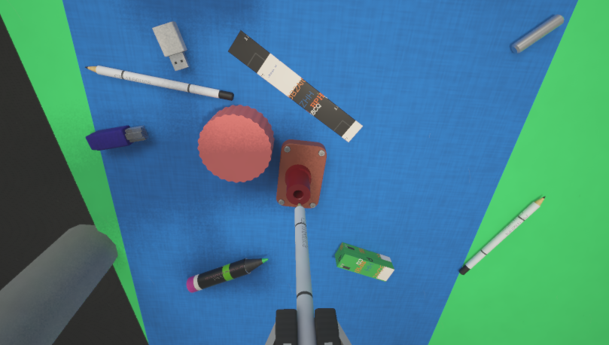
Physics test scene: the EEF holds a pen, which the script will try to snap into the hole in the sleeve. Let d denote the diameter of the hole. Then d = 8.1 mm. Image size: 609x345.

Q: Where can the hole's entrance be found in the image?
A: [298, 194]
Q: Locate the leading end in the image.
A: [299, 202]
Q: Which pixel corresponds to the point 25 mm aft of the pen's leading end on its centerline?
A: [300, 222]
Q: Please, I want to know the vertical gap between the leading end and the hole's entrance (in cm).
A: 3.52 cm
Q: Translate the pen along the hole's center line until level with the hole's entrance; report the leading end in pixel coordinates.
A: [298, 179]
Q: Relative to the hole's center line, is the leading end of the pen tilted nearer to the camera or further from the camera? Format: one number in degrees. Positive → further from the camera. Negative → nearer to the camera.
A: 4
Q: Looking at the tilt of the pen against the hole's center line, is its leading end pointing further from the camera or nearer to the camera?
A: Further
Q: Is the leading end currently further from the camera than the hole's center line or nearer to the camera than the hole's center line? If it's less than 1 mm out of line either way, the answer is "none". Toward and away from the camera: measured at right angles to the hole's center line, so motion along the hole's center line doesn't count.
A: Nearer
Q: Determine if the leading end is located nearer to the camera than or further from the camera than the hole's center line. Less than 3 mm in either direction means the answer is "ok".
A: Nearer
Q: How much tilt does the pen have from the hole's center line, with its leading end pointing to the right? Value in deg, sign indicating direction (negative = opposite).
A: -1
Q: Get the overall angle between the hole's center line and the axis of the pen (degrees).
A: 4 degrees
